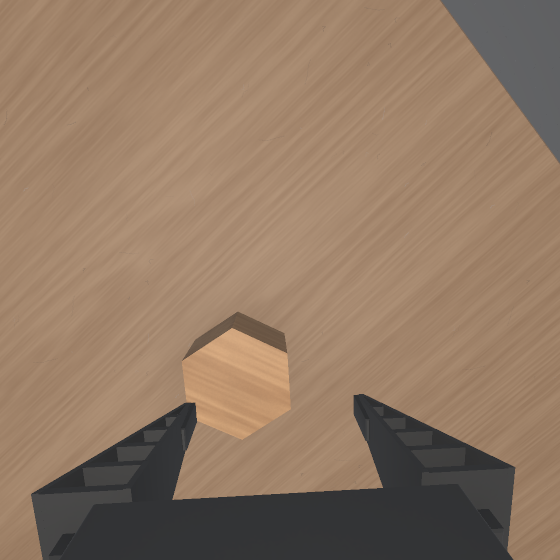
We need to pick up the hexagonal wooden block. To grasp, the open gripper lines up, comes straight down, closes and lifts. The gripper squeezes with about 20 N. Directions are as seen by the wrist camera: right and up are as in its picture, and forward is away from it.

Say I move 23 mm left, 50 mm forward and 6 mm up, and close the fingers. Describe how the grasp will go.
It's held firmly, and lifts cleanly.

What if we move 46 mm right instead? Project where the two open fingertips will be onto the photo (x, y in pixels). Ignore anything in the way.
(314, 412) and (469, 404)

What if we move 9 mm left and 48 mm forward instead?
(203, 376) and (318, 371)

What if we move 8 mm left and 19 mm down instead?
(175, 460) and (332, 451)

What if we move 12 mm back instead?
(188, 425) and (360, 416)

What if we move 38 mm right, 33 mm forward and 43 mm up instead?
(291, 297) and (415, 292)

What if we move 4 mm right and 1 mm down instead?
(205, 413) and (362, 405)

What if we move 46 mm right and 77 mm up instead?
(312, 217) and (467, 211)

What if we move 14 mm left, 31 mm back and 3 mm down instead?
(123, 461) and (329, 450)
